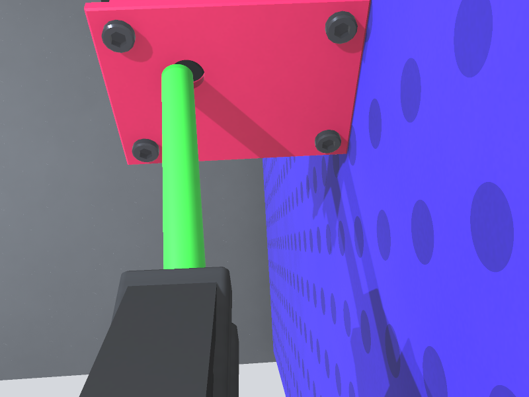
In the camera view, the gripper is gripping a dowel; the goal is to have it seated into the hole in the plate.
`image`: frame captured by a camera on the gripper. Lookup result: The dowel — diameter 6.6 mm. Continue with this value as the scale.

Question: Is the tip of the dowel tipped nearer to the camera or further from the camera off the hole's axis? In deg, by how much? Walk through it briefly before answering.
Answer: If it were straight, the dowel would be seen about 35° from end-on
It's seen about 39° from end-on
Its tail end leans 39 - 35 = 4° further from the camera, so its tip points nearer to the camera
Answer: nearer, 4 deg
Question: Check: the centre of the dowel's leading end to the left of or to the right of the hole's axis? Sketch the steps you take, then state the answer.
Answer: Tip at [177, 76], hole at [187, 74]
Gap along the axis ≈ 0.5 mm
Pushed straight in, it lands at [177, 75]
Its miss has a component of 9.8 px to the left
Scale that way ≈ 4.79 px/mm
Offset = 9.8 / 4.79 = 2.0 mm
Answer: left
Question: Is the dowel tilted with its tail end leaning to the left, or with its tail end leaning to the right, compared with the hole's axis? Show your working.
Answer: Tip at [177, 76]
30 mm back along its center line: [181, 186]
If it were straight, that would be at [169, 178]
The difference has a component of 12.3 px to the right
At about 5.8 px/mm, that's 12.3 / 5.8 = 2.1 mm
Its tail end leans asin(2.1 / 30) = 4° that way, so its tip points to the left
Answer: right
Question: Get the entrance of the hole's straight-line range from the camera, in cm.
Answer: 11.4 cm
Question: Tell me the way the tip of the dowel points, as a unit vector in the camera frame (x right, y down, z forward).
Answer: [-0.13, -0.79, 0.60]
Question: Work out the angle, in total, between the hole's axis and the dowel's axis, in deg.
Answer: 6 deg
